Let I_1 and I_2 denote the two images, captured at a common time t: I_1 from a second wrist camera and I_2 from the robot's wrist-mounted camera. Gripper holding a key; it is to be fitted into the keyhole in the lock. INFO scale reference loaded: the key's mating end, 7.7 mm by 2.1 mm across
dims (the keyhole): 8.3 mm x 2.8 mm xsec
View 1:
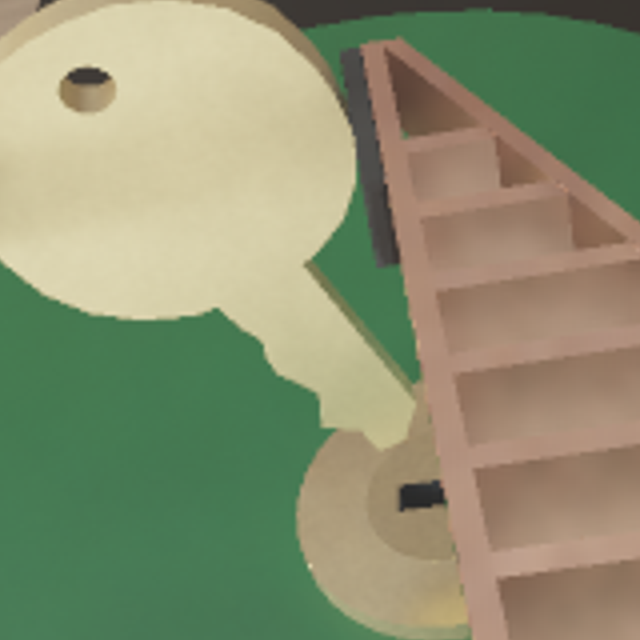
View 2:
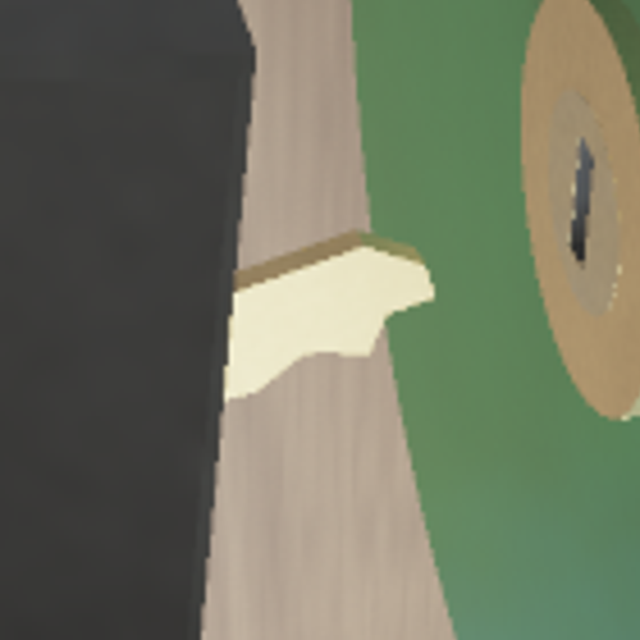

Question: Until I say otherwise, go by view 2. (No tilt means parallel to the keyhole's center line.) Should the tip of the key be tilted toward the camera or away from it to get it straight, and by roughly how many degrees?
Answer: Away from the camera, 6°
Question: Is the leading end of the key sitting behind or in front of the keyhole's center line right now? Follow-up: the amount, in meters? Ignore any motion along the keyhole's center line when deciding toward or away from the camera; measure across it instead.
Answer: In front, 0.0003 m
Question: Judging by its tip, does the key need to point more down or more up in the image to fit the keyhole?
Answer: down
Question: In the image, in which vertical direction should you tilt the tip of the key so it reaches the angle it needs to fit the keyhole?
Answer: Down
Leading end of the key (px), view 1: [390, 435]
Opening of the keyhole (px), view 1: [446, 492]
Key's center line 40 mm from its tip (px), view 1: [107, 99]
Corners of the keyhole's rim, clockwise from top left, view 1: [397, 485], [495, 472], [497, 498], [397, 512]
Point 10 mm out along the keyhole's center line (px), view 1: [416, 408]
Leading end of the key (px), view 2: [425, 272]
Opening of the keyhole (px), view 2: [582, 202]
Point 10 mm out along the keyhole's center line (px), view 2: [413, 221]
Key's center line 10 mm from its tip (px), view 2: [265, 328]
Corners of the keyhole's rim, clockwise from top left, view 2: [580, 132], [595, 158], [583, 271], [570, 244]
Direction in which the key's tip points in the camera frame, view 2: [0.93, -0.34, -0.15]
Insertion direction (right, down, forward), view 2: [0.99, -0.11, -0.05]
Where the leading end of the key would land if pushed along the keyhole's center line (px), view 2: [590, 253]
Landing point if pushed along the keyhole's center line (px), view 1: [420, 516]
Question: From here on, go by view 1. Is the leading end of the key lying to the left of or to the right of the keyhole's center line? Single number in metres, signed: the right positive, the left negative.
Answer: -0.0027
